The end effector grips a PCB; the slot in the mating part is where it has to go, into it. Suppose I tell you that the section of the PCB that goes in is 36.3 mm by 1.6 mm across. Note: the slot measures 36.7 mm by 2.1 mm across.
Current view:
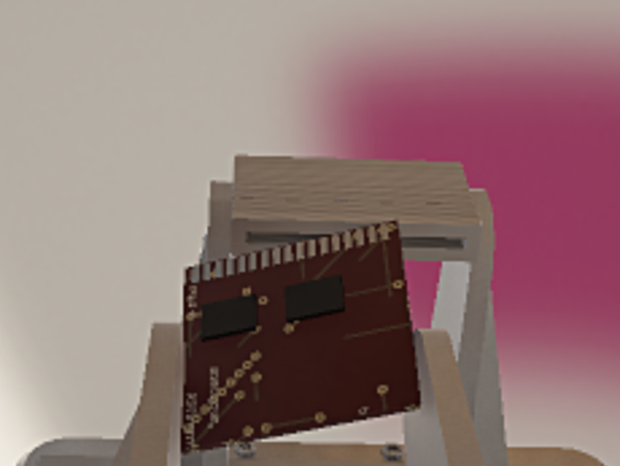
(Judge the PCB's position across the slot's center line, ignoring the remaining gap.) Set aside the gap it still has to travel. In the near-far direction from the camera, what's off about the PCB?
It's too near the camera.
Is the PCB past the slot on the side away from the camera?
No
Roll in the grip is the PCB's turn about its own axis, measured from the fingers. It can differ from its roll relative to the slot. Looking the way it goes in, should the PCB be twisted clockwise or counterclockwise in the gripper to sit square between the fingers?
It should be twisted clockwise in the gripper.
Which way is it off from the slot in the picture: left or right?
Left
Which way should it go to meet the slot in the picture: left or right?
Right
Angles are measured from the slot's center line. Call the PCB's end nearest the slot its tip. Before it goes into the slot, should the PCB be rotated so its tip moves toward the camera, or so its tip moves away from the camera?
It should be rotated so its tip moves away from the camera.
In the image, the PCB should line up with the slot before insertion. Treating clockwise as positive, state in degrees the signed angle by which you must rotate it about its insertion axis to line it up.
+19.5°
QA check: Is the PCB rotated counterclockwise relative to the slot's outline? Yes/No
Yes
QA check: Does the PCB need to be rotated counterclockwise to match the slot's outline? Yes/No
No
